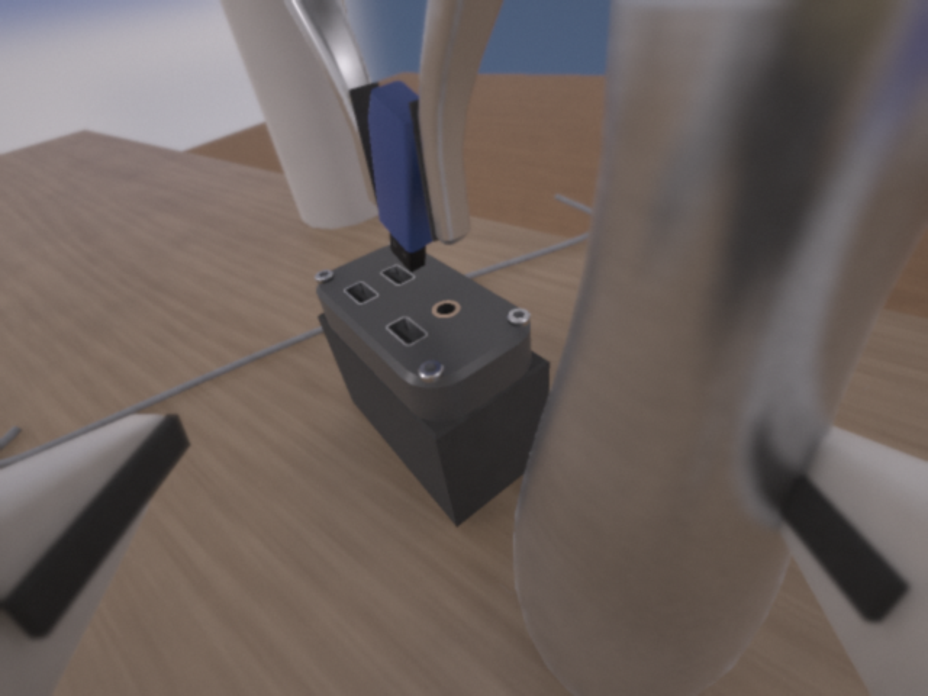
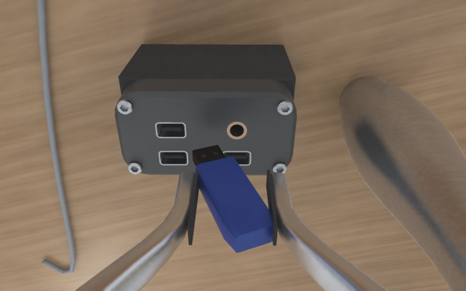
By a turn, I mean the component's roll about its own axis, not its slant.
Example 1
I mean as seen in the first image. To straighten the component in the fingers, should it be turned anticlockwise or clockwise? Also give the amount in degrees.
1° anticlockwise
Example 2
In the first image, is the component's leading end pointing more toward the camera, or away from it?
Away
